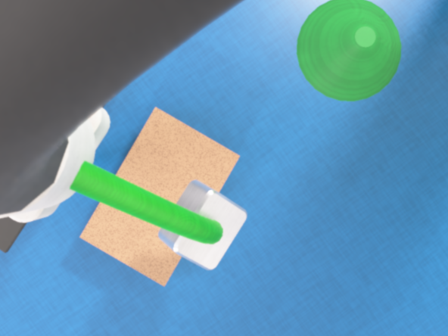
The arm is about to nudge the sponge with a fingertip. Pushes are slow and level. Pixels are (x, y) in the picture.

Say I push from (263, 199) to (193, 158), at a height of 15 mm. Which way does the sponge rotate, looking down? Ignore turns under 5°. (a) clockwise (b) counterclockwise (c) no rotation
b
